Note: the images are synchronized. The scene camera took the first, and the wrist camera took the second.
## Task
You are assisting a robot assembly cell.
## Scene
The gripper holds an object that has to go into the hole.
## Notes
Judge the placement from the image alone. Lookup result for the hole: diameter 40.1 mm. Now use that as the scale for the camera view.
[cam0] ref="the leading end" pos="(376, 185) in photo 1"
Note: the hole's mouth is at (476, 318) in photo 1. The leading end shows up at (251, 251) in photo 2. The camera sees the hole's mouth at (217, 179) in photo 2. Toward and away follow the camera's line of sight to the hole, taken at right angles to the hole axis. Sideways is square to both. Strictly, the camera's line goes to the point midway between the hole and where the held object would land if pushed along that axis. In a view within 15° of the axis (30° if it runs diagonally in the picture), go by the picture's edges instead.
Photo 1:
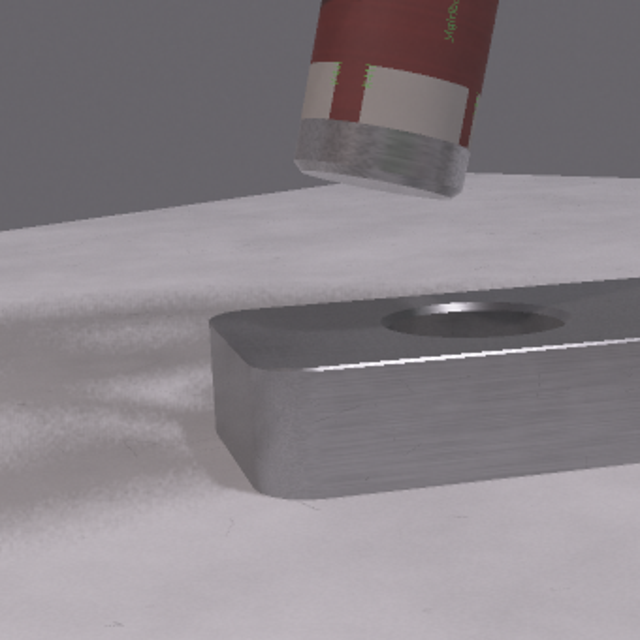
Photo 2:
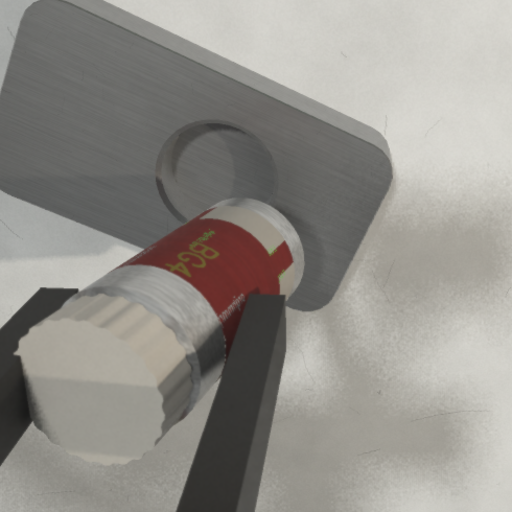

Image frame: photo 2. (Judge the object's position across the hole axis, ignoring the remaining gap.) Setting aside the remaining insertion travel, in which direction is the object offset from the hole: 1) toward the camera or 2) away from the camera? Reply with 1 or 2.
2
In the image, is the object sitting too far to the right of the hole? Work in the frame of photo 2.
Yes
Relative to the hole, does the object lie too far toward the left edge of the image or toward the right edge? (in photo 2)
It lies too far toward the right edge.
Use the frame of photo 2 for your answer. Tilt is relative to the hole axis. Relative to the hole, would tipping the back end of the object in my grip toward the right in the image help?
Yes
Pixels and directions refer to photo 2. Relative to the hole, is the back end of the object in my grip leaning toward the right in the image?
No
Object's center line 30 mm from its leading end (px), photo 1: (401, 50)
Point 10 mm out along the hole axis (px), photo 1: (475, 275)
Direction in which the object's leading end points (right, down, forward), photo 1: [-0.18, 0.98, 0.11]
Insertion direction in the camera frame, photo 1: [0.04, 0.96, 0.26]
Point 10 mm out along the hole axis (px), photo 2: (211, 188)
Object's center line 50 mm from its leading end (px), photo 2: (171, 320)
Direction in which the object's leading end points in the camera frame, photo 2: [0.22, -0.34, 0.91]
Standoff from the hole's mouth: 30.7 mm
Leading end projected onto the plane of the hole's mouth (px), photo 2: (263, 219)
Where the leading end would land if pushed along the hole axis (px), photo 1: (380, 321)
